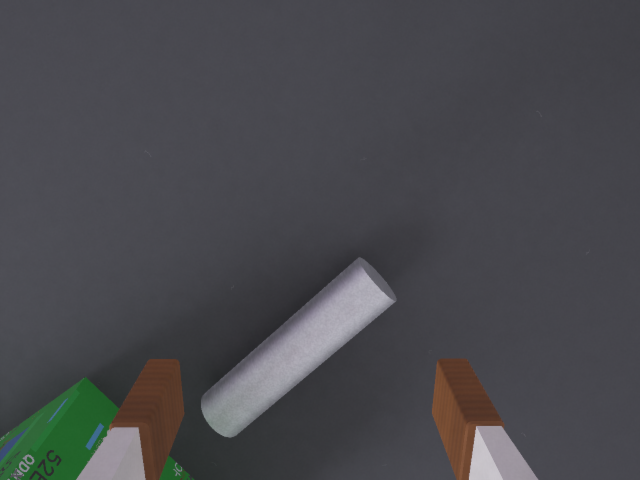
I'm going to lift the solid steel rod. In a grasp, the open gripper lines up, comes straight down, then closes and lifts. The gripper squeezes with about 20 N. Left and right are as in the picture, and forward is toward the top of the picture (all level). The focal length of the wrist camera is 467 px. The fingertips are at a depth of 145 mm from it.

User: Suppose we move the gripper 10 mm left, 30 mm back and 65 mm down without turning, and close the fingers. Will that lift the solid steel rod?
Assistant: Yes.

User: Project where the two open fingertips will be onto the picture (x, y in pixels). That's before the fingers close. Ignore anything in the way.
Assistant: [202, 356] and [371, 356]

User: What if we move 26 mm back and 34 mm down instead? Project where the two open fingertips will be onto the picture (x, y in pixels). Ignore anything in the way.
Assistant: [210, 390] and [407, 390]

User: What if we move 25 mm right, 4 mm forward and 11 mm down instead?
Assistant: [266, 356] and [501, 356]

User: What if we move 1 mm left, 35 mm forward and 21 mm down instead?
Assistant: [185, 258] and [422, 259]

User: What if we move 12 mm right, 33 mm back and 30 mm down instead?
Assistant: [240, 412] and [438, 412]

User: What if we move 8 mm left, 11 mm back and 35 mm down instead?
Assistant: [188, 355] and [389, 355]

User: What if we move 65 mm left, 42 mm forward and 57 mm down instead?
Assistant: [43, 209] and [242, 210]

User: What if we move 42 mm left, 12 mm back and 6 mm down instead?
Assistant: [61, 407] and [299, 406]
